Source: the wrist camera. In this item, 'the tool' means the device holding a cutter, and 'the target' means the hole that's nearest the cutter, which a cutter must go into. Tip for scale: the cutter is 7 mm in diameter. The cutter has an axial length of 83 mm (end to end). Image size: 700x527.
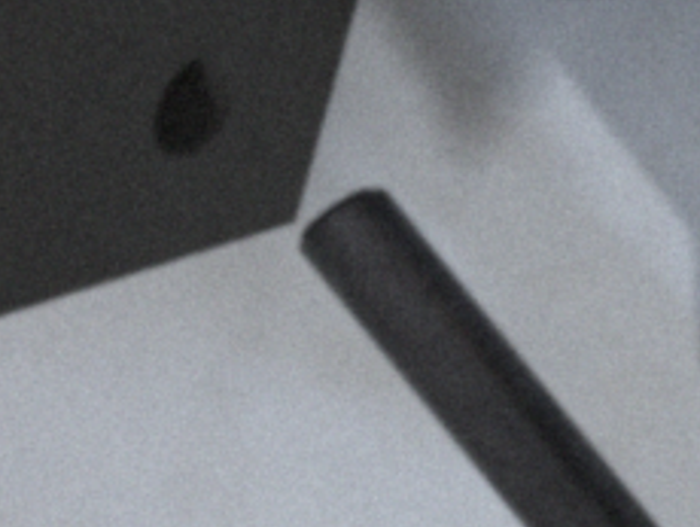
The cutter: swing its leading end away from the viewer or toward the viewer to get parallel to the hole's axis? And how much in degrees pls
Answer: 13 degrees away
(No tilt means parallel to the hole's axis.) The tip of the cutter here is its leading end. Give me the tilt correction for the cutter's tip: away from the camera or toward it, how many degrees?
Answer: Away from the camera, 13°
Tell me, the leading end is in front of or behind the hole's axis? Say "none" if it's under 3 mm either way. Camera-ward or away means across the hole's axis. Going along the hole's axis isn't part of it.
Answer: none
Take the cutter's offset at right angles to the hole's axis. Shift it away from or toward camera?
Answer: Away
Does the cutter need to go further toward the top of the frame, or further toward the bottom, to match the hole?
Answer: Further toward the top
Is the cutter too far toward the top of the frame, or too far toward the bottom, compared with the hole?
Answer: Too far toward the bottom
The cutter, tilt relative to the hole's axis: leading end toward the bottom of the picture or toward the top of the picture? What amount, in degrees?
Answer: 26 degrees up
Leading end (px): (337, 212)
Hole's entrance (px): (197, 104)
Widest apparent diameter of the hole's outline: 116 px
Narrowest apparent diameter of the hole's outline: 68 px
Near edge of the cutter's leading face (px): (323, 210)
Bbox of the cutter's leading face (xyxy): [300, 186, 372, 237]
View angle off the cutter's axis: 78 degrees
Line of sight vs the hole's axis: 57 degrees
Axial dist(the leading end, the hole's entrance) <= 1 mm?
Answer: No
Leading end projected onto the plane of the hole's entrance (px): (172, 135)
